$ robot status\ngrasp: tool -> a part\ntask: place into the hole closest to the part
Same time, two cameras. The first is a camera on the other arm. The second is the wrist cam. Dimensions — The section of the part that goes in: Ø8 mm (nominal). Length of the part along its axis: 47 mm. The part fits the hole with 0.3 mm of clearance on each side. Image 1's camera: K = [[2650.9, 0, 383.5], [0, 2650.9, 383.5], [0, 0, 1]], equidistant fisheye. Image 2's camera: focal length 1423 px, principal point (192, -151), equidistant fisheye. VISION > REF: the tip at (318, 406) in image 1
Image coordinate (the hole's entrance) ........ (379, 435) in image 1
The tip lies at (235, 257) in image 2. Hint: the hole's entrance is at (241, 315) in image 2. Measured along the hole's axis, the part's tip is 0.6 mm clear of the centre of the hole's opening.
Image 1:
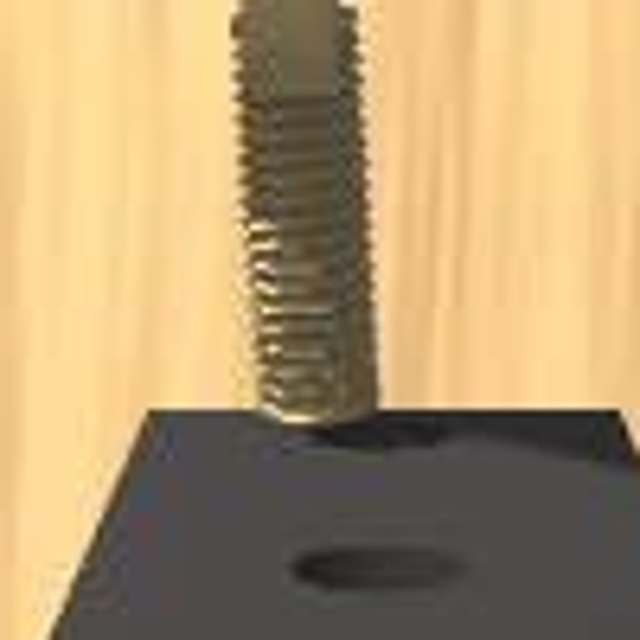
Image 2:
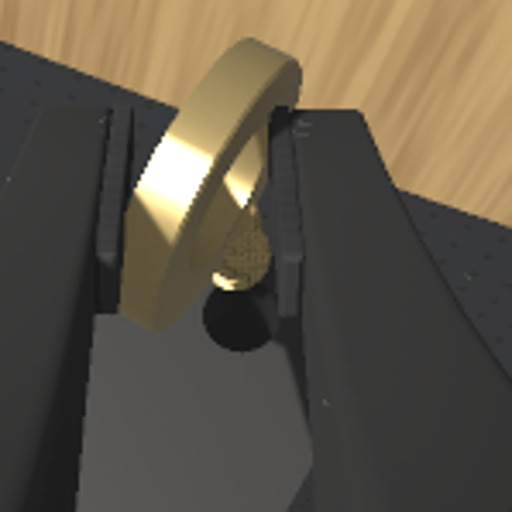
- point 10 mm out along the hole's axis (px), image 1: (379, 267)
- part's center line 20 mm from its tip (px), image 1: (298, 85)
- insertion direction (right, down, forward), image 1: [0.00, 0.98, 0.19]
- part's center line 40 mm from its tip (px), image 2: (200, 169)
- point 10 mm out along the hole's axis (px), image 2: (244, 293)
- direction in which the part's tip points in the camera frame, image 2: [0.10, 0.46, 0.88]
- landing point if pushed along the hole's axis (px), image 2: (235, 258)
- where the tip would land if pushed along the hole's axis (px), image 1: (318, 416)
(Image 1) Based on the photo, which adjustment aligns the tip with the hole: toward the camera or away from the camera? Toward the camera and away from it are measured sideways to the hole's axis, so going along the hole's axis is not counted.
toward
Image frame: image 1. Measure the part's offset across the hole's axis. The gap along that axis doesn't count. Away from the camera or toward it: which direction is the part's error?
Away from the camera.
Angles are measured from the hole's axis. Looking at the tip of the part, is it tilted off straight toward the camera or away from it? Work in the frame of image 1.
Away
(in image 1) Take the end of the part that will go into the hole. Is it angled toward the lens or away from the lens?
Away from the lens
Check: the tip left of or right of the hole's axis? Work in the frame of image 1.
left
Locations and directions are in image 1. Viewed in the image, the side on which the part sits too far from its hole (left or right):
Left
